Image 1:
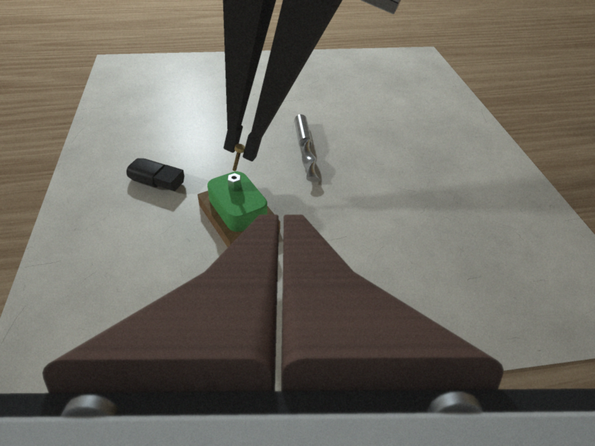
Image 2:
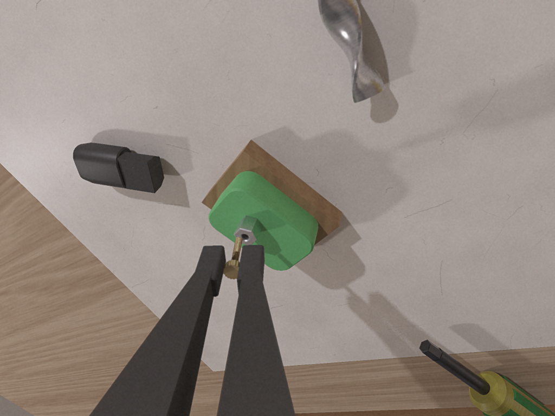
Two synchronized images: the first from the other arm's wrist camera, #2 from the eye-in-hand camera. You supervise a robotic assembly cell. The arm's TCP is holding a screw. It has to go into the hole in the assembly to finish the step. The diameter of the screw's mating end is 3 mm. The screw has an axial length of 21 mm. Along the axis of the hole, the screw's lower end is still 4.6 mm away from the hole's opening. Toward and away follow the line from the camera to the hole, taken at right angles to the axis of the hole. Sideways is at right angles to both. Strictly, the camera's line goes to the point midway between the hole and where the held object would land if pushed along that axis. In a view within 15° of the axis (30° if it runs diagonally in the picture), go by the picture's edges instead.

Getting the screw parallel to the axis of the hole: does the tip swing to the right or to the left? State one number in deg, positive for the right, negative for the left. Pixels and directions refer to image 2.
9

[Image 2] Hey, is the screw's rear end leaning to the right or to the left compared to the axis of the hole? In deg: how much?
9° right

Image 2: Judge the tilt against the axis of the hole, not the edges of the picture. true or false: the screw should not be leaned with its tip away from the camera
true

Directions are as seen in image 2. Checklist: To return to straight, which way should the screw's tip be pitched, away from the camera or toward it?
The tip should be pitched 12° toward the camera.

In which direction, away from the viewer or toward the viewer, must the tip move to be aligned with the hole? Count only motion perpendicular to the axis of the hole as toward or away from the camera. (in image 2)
Away
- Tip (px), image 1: [234, 170]
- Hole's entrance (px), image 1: [234, 177]
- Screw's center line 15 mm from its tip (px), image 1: [238, 153]
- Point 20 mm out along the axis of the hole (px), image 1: [232, 155]
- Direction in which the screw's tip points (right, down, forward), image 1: [-0.29, 0.70, 0.65]
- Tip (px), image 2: [238, 239]
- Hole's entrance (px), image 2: [244, 237]
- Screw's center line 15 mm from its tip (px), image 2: [234, 261]
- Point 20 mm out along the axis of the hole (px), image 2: [229, 270]
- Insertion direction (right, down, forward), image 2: [0.23, -0.59, 0.77]
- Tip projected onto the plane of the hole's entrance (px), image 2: [242, 232]
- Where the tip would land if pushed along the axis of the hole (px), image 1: [234, 174]

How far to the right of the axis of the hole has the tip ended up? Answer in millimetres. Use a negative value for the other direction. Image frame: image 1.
0.5
